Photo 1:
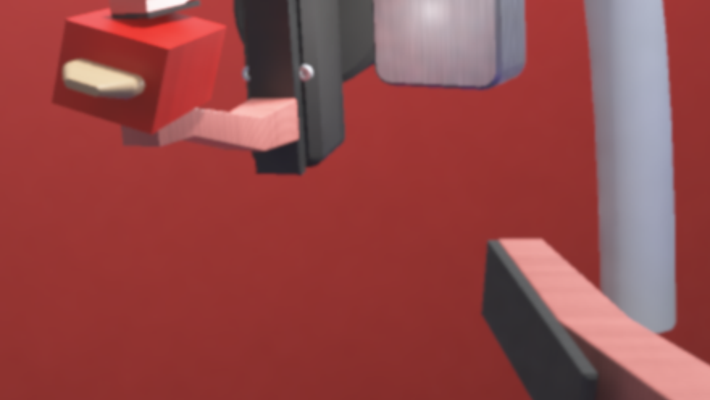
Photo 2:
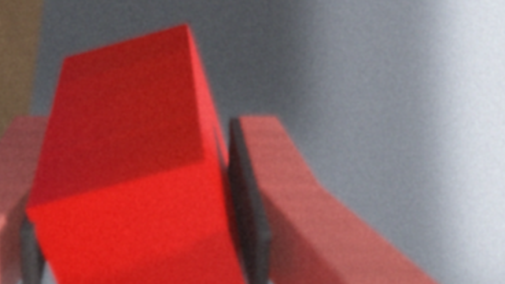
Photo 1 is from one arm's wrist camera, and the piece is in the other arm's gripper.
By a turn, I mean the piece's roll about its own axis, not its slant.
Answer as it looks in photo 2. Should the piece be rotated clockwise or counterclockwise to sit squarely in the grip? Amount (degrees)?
17° clockwise
